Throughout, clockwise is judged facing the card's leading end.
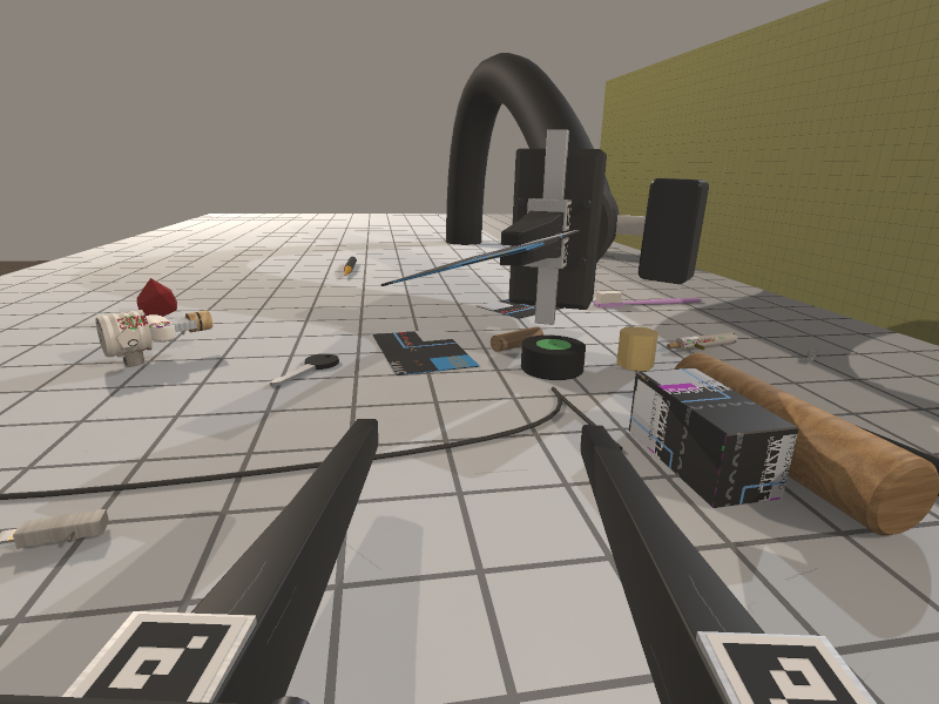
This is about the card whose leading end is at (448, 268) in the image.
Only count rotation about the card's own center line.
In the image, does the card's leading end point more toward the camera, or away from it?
toward
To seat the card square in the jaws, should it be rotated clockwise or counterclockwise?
clockwise
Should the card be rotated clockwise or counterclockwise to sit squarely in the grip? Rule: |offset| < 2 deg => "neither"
clockwise
